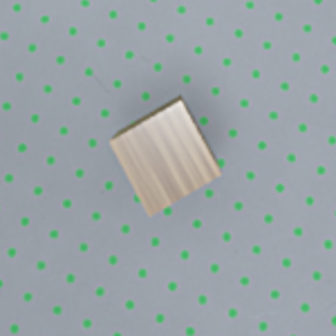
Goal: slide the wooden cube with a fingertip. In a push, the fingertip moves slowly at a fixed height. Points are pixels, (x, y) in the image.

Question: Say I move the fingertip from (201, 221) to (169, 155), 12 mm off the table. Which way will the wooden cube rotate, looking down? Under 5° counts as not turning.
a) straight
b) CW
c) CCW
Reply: a
